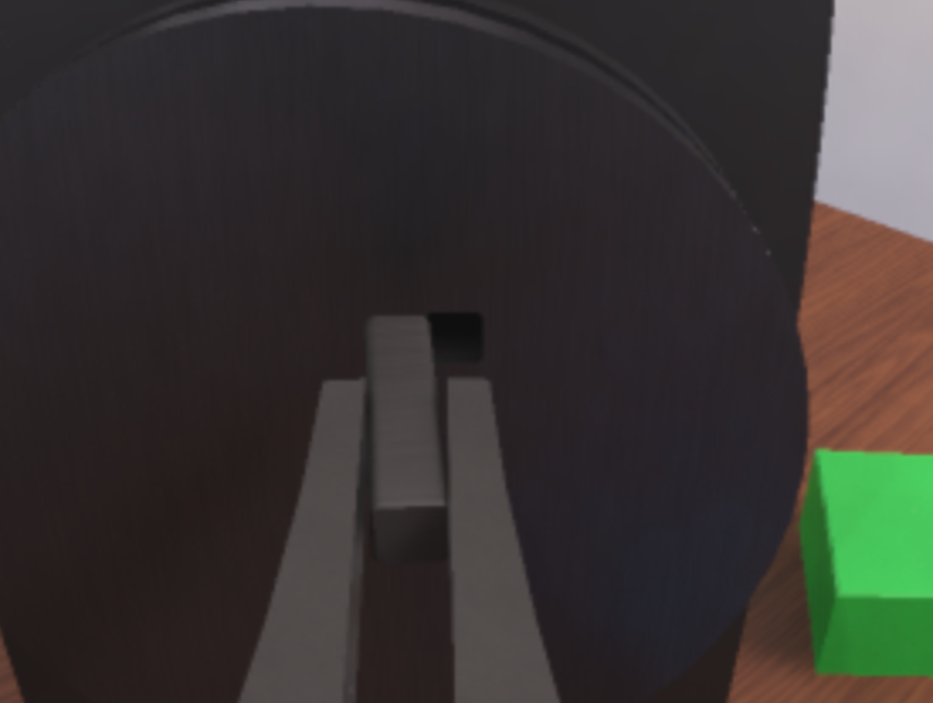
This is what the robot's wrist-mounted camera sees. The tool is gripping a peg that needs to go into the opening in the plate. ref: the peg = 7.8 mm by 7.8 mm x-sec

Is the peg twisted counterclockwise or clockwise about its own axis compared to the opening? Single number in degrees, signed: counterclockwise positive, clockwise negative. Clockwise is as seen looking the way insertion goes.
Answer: 0
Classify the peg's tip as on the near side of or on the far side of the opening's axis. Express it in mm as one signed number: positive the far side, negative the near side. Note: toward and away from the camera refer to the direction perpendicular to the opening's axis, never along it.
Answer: -5.3
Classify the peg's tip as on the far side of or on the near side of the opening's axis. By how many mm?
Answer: Near side, 5.3 mm
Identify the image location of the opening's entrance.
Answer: [454, 338]
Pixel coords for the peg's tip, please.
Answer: [397, 341]
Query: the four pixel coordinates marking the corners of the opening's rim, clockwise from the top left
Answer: [424, 312], [484, 311], [483, 363], [425, 363]
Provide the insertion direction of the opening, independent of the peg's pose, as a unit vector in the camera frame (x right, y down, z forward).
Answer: [0.03, -0.40, 0.91]
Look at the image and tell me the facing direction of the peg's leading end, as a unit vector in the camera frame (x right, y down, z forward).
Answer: [-0.05, -0.41, 0.91]
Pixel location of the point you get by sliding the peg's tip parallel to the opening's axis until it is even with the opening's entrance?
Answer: [401, 301]
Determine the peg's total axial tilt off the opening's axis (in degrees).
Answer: 4°
